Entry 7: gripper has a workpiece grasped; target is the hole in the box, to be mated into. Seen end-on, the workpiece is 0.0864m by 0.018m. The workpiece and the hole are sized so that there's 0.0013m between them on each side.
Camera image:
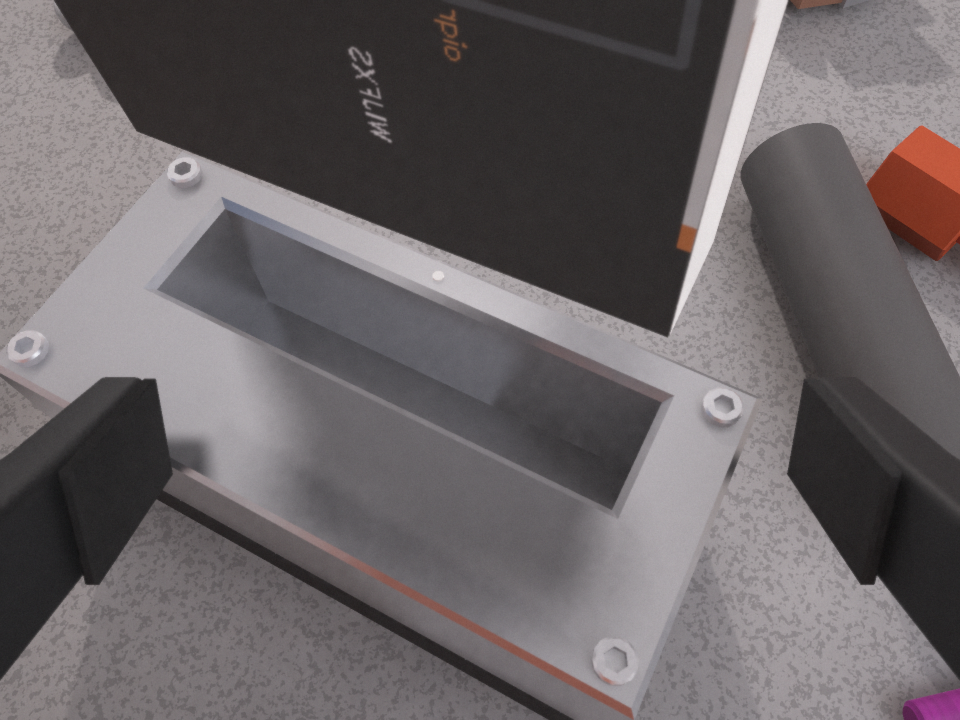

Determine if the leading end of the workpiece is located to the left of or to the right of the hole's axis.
Right
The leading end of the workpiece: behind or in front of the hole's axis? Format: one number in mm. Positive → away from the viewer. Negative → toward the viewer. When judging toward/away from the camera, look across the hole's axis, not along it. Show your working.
Leading end at [407, 182], hole at [397, 339]
Gap along the axis ≈ 28.8 mm
Pushed straight in, it lands at [423, 290]
Its miss has a component of 43.5 px away from the viewer
Scale that way ≈ 4.89 px/mm
Offset = 43.5 / 4.89 = 8.9 mm
Final answer: 8.9
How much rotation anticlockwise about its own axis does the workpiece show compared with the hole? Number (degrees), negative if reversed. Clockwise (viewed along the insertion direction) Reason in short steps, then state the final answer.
Across its leading end, its midline runs from [177, 98] to [688, 285]
Matched to the hole, that would run from [178, 96] to [687, 287]
So it's rolled about 0°
Final answer: 0
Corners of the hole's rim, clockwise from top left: [222, 204], [663, 398], [613, 507], [154, 285]
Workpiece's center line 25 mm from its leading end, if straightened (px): [385, 41]
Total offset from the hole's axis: 10.8 mm
